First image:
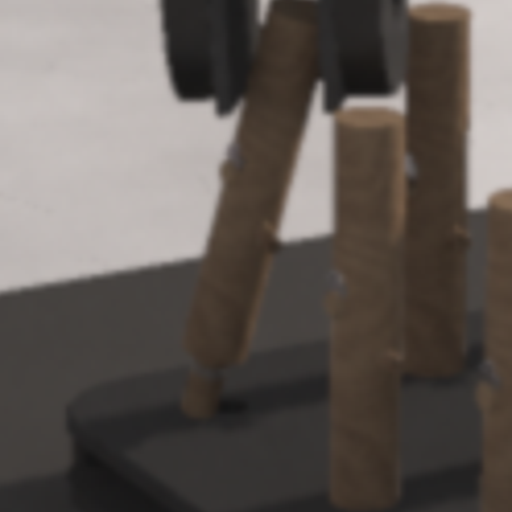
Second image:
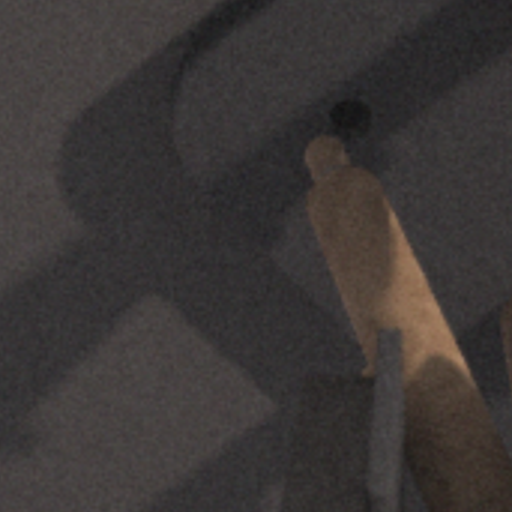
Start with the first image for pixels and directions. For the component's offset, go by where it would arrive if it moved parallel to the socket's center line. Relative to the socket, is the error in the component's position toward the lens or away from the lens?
Toward the lens
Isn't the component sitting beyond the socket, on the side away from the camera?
No
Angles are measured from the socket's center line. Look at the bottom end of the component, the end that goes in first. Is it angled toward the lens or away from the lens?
away
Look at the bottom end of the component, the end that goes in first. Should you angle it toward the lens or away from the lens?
toward
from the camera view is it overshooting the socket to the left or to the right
to the left
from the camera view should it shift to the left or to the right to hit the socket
to the right
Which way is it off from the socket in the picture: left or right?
Left
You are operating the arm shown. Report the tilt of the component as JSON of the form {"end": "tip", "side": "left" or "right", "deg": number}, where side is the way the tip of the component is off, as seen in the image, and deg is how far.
{"end": "tip", "side": "left", "deg": 12.5}
